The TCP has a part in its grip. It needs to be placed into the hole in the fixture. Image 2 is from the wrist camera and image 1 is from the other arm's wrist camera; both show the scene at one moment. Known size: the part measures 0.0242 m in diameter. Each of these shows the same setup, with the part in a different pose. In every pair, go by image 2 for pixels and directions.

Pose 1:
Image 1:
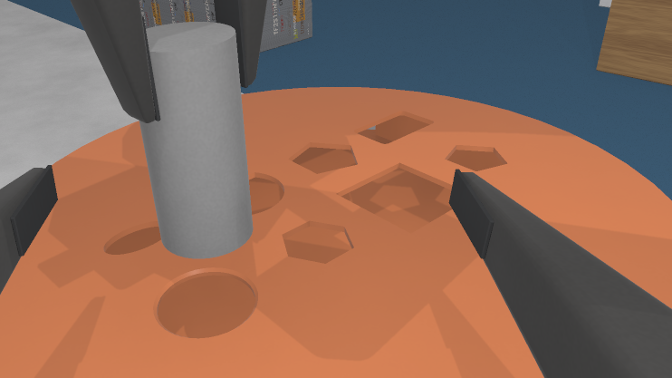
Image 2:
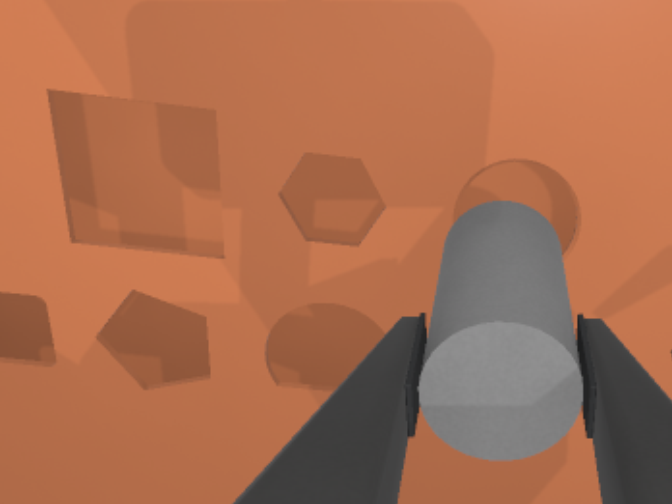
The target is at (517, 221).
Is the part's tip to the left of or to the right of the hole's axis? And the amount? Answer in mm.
3.3 mm left
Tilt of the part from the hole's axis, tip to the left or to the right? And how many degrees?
0°
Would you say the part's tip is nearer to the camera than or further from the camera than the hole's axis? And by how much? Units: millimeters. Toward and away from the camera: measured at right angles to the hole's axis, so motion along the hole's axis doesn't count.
0.5 mm nearer
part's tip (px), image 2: (502, 257)

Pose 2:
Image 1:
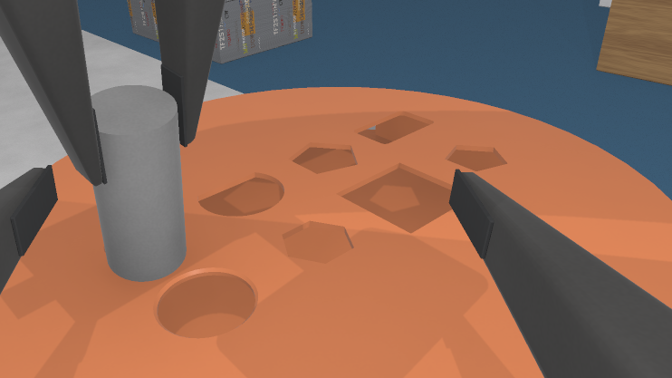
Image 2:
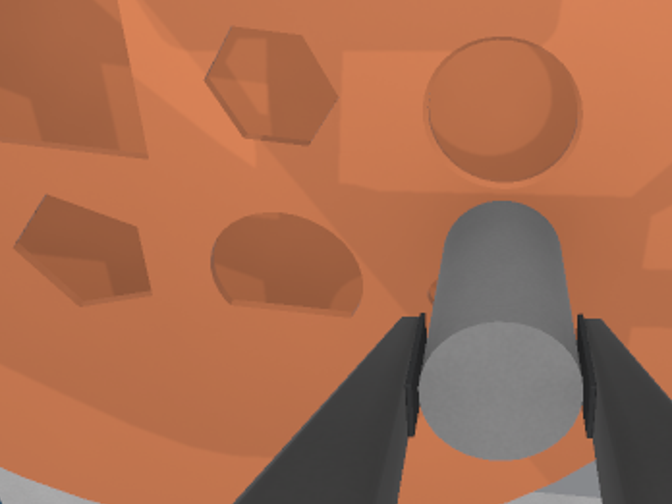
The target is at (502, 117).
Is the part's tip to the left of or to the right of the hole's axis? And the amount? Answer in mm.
2.1 mm right
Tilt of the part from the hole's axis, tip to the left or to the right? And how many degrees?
1° left
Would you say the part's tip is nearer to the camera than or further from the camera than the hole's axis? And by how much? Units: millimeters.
28.9 mm further
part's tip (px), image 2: (502, 257)

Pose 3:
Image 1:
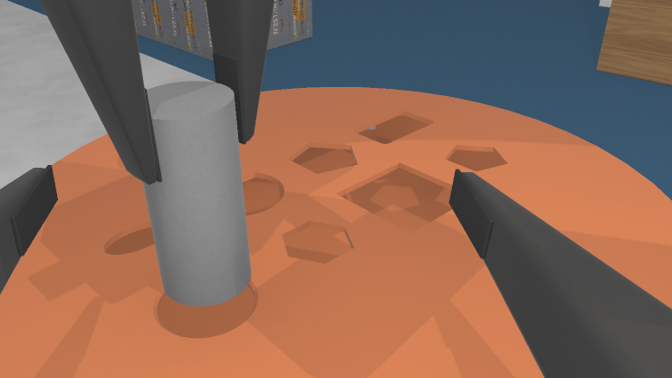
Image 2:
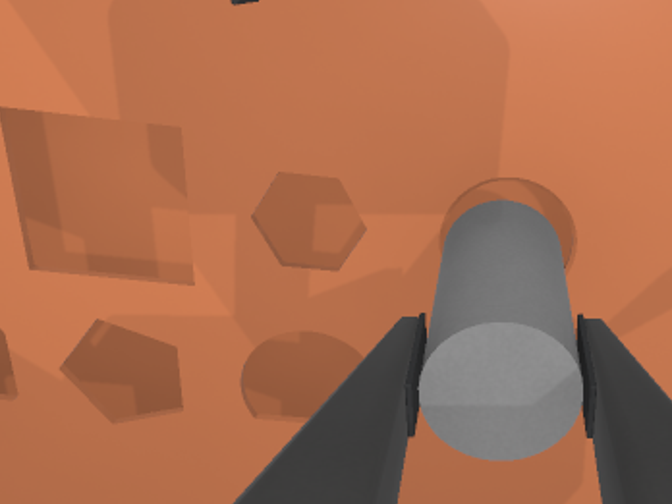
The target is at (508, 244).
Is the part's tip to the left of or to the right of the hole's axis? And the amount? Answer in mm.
1.3 mm left
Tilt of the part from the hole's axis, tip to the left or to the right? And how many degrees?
0°
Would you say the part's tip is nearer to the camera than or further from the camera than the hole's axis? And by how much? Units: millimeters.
0.3 mm nearer
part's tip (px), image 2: (502, 256)

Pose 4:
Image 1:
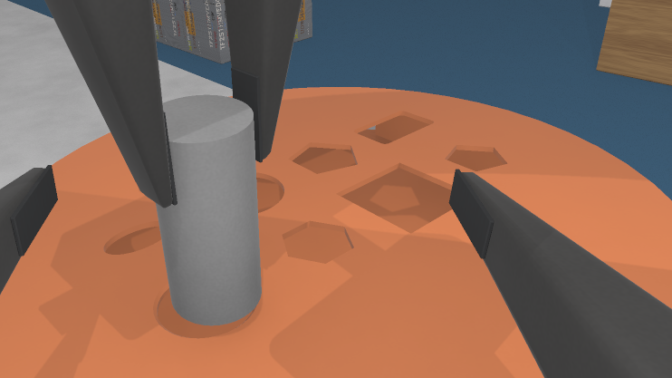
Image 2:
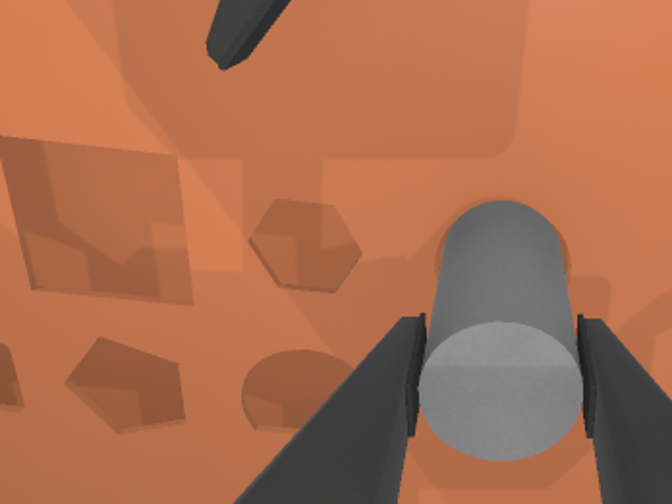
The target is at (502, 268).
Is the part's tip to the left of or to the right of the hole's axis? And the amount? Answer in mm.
0.2 mm left
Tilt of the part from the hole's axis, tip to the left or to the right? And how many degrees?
1° left
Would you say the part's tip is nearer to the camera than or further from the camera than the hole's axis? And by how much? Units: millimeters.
5.7 mm nearer
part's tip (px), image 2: (502, 257)

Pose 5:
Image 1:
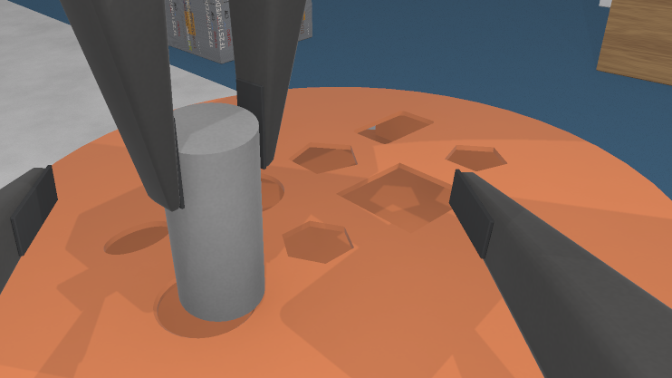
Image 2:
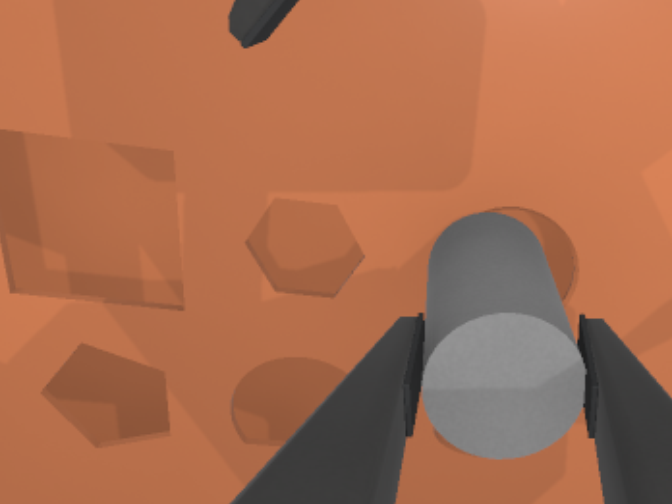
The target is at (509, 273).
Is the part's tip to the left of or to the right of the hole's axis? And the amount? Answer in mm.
4.5 mm left
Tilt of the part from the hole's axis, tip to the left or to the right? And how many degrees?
3° left
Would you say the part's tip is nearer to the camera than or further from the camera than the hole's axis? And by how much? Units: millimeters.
2.1 mm nearer
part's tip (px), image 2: (487, 269)

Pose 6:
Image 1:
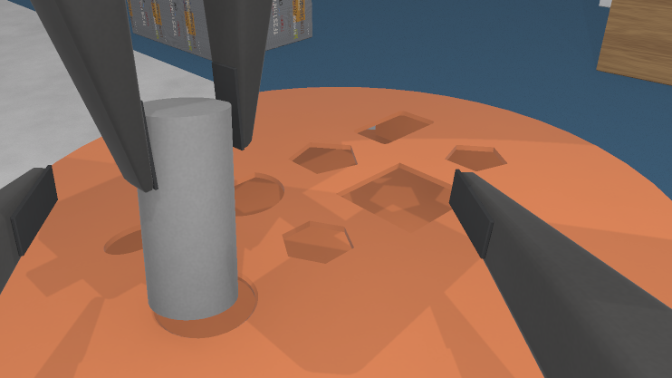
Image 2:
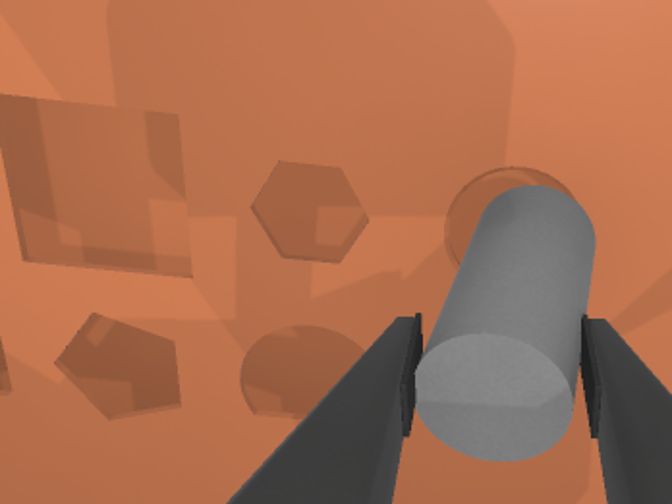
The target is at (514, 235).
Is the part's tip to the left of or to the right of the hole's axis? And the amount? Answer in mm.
4.2 mm right
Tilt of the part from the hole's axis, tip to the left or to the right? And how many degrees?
9° right
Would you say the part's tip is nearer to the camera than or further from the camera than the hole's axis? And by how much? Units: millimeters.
0.4 mm nearer
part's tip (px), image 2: (535, 241)
